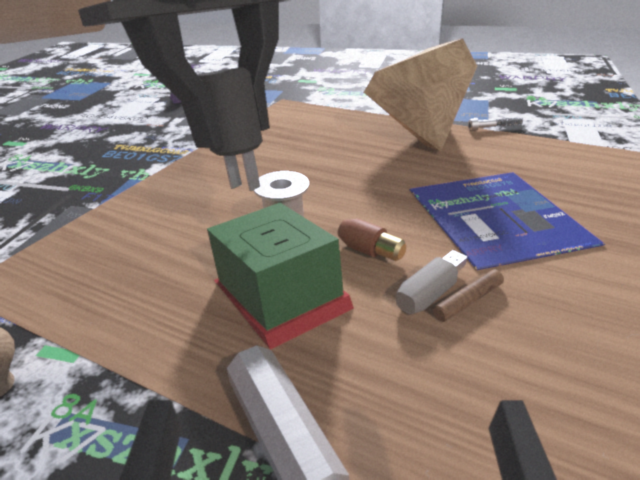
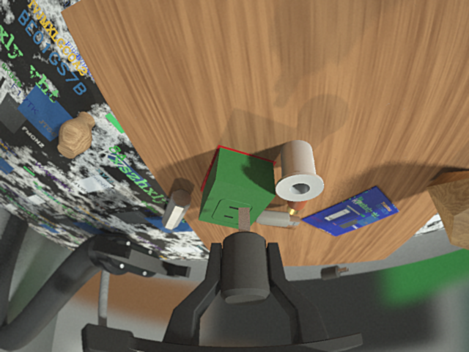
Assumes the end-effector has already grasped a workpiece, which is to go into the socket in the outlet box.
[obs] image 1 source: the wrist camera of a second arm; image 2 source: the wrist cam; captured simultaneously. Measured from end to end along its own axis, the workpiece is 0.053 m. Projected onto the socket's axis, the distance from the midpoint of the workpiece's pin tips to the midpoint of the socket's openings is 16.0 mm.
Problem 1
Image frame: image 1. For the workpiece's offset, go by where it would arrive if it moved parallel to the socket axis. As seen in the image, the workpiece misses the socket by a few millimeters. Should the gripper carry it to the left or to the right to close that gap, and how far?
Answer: To the right, 9.1 mm

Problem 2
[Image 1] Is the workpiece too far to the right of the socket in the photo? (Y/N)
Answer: N

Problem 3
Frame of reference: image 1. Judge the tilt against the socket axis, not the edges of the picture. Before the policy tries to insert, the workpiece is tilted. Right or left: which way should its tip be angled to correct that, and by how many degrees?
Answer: Left, 2 degrees

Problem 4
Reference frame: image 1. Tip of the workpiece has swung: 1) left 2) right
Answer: 2

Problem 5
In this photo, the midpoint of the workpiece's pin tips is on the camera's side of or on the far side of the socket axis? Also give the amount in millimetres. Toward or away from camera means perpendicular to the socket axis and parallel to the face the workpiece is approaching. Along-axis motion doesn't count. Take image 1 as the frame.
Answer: 23.2 mm to the far side

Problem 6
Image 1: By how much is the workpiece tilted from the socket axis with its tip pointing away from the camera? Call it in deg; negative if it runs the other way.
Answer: -6

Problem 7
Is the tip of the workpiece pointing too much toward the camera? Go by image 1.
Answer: Yes

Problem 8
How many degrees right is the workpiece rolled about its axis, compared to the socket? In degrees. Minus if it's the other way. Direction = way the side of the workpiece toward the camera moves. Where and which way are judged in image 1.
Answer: 20

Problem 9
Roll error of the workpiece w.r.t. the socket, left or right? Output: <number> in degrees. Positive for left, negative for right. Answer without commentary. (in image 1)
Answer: -20
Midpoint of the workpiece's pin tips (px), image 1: [245, 188]
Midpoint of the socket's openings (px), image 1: [274, 237]
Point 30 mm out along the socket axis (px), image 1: [264, 174]
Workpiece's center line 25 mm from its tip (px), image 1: [234, 135]
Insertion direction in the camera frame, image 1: [0.10, 0.87, 0.48]
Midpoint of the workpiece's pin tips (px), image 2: [243, 214]
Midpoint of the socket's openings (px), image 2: [231, 212]
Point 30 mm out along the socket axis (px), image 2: [228, 250]
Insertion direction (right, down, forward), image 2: [0.04, -0.73, 0.68]
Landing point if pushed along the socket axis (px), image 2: [244, 193]
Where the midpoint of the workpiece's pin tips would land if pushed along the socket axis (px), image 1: [251, 218]

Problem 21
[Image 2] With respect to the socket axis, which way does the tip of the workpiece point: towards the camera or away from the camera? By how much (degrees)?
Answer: 6° away
